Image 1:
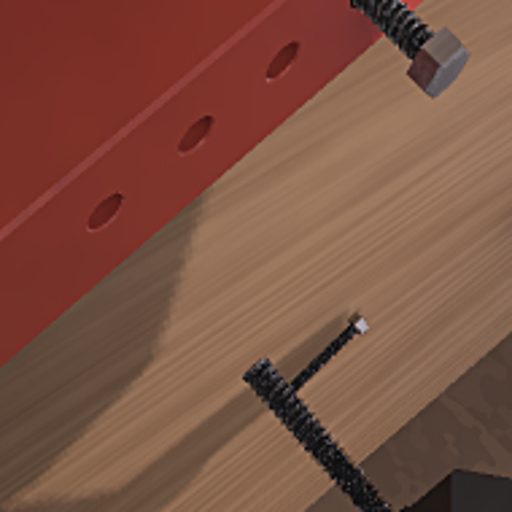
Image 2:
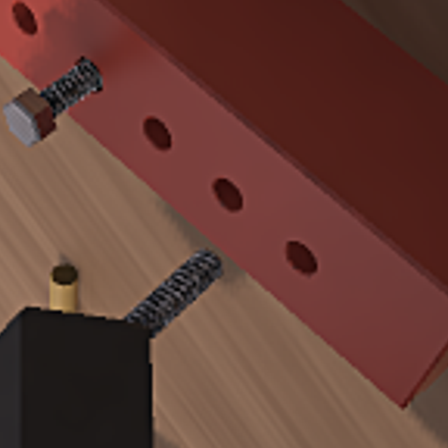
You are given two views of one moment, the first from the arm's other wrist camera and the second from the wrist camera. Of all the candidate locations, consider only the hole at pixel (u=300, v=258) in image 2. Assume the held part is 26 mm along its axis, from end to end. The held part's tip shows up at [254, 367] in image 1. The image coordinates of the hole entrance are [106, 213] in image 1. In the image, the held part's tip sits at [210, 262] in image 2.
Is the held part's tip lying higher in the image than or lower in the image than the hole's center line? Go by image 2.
Higher

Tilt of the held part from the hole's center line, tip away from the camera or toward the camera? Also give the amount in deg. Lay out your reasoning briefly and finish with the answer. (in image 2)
If it were straight, the held part would be seen about 58° from end-on
It's seen about 53° from end-on
Its back end leans 58 - 53 = 5° toward the camera, so its tip points away from the camera
Answer: Away, 5 degrees

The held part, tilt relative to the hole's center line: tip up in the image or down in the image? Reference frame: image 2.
Up

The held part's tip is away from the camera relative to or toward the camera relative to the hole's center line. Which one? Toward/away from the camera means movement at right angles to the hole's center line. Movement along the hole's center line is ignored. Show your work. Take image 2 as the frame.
Image 2: tip at [210, 262], hole at [300, 258]
Image 1: tip at [254, 367], hole at [106, 213]
Let g be the gap along the axis, d the offset away from image 2's camera, and s the offset downward in image 2
s ≈ -4.8 mm
In image 2 it looks 5.8 mm out along the axis: 0.82 g + 0.57 d + 0.01 s = 5.8
In image 1 it looks 16.8 mm out along the axis: 0.92 g - 0.33 d - 0.19 s = 16.8
Solving: g = 13.8 mm, d = -9.6 mm
Answer: Toward
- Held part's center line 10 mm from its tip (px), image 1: [330, 457]
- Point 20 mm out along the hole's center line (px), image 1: [292, 399]
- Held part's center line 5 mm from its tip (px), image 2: [173, 296]
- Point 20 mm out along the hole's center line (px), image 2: [154, 382]
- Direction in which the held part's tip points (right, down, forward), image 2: [0.67, -0.61, 0.43]
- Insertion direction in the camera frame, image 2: [0.72, -0.60, 0.35]
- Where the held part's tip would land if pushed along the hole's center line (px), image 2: [316, 175]
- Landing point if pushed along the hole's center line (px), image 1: [139, 253]

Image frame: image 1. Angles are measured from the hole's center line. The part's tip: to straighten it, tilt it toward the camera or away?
Away, by 3°.

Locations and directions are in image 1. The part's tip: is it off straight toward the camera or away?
Toward, by 3°.
